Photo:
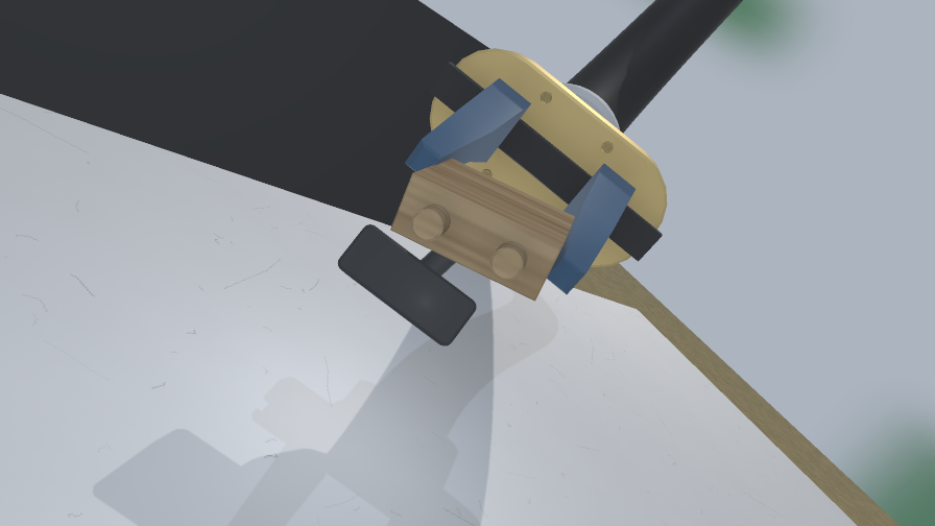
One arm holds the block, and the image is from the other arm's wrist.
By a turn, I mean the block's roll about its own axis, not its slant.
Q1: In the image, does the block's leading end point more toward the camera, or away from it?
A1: toward
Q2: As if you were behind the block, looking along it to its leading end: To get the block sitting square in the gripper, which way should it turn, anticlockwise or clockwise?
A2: anticlockwise
